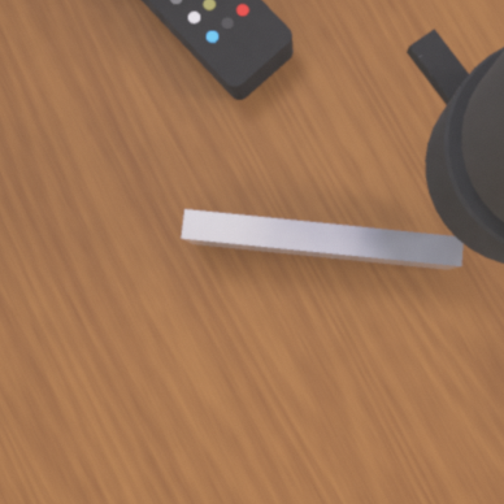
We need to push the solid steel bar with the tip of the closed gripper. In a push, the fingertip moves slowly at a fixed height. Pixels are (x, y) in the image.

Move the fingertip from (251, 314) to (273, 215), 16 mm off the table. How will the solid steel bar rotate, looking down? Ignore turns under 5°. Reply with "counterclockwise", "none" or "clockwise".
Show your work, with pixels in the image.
In the image, it goes mostly up.
The center of mass is at (321, 240).
The push's line passes left of the center of mass.
Pushing up, left of the center of mass, turns it clockwise.
Answer: clockwise
